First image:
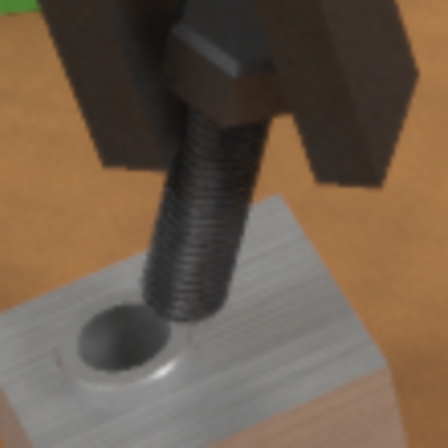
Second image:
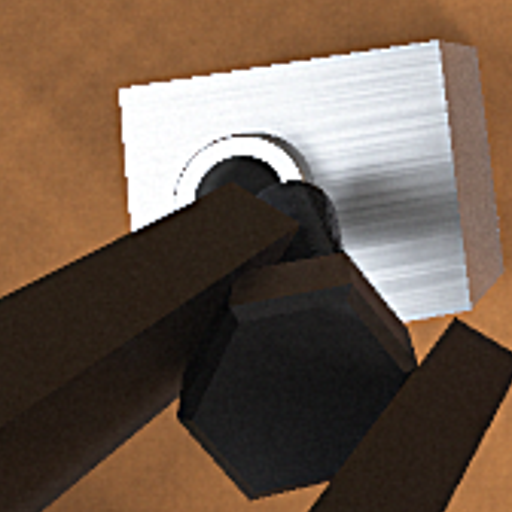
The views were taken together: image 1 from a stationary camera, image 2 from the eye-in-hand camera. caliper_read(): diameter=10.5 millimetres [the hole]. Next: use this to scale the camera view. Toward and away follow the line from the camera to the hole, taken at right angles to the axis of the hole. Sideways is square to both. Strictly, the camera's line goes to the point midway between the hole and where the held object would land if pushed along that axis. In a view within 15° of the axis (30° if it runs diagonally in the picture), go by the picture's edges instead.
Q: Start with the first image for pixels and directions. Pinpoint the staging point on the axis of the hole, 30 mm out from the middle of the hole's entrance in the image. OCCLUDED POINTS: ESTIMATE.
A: (70, 147)

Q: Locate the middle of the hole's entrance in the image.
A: (123, 337)

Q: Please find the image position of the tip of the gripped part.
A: (183, 291)

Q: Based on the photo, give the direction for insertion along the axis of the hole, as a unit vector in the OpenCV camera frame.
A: [0.04, 0.79, 0.62]

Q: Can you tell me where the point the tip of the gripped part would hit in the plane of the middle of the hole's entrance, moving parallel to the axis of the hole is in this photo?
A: (193, 327)

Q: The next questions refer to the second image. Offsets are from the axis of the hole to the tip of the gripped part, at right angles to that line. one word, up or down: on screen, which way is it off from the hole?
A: down

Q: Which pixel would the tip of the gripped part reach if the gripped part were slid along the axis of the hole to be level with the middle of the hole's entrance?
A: (304, 216)

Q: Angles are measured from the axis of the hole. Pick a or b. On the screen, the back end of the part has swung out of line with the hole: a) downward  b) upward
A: a

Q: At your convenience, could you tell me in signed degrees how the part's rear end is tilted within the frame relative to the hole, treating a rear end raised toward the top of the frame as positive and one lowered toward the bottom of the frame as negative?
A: -15°

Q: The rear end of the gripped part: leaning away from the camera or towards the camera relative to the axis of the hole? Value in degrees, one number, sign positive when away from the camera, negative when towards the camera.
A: -13

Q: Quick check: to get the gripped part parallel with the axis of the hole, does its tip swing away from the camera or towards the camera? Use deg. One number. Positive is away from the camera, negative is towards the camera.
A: -13

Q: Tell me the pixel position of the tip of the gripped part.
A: (290, 221)

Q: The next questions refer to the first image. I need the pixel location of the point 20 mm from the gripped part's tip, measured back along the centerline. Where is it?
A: (211, 177)

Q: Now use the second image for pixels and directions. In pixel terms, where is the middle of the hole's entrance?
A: (239, 200)

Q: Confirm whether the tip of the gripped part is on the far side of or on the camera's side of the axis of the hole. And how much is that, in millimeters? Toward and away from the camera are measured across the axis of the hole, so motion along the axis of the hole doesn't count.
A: 6.6 mm to the camera's side

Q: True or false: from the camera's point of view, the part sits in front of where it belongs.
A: True

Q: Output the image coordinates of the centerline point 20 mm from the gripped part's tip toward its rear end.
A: (294, 279)

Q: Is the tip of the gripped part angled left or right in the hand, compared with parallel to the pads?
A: Left

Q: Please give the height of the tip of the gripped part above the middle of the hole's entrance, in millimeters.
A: 5.9
